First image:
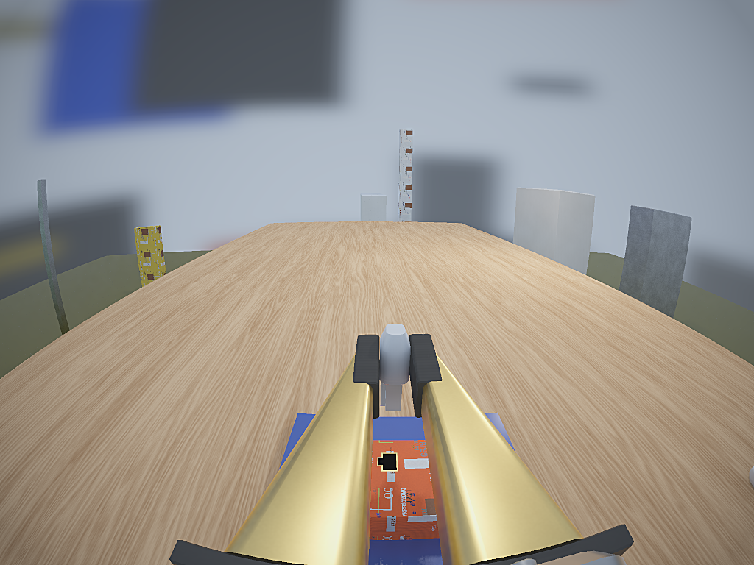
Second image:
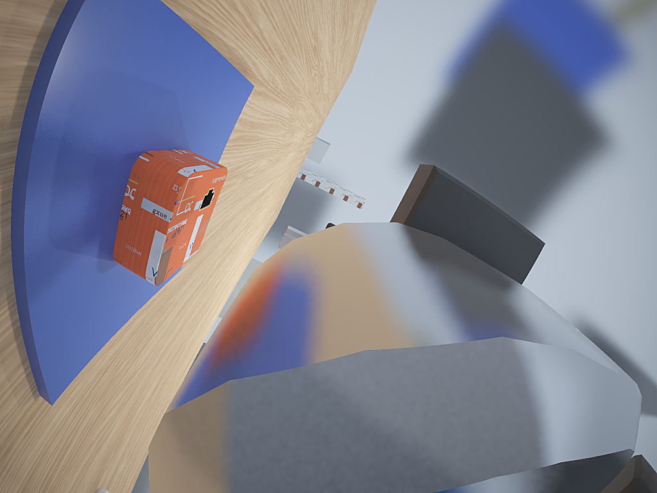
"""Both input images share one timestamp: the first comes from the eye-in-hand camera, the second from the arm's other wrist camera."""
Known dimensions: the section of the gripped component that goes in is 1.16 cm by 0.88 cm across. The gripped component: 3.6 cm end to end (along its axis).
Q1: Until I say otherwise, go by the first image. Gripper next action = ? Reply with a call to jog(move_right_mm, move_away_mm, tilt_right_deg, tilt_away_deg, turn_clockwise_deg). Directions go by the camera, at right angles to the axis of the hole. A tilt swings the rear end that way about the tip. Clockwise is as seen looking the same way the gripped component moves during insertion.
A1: jog(-0.1, 0.1, 0, 0, 0)

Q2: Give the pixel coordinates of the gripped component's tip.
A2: (392, 402)

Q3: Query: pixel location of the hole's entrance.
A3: (389, 461)

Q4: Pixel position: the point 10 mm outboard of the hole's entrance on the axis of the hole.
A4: (390, 448)

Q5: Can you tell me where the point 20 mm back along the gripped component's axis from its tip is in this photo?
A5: (394, 364)

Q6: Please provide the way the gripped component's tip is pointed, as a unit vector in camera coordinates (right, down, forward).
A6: [-0.01, 0.96, 0.28]

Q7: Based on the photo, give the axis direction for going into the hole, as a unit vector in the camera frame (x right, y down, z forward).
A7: [-0.01, 0.96, 0.29]

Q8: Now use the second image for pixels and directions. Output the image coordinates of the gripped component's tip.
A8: (282, 237)

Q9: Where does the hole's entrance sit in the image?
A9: (207, 200)

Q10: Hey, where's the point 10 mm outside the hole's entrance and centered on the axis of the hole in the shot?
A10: (225, 209)

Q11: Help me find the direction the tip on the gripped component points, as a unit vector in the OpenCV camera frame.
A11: [-0.89, -0.43, -0.16]

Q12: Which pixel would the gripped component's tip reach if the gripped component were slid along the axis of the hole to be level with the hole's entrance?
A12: (207, 200)

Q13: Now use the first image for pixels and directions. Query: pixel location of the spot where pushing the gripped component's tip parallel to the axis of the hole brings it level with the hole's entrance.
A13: (389, 461)

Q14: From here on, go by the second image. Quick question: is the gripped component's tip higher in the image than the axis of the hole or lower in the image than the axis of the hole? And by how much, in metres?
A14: 0.0001 m lower
